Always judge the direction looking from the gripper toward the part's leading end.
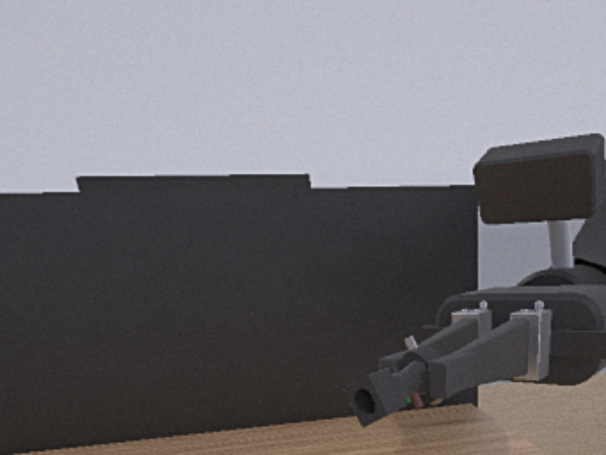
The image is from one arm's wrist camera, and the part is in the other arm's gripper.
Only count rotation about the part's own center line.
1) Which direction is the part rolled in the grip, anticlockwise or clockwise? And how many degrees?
clockwise, 26 deg
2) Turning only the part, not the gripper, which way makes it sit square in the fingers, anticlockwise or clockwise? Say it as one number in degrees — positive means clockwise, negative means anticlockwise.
-26
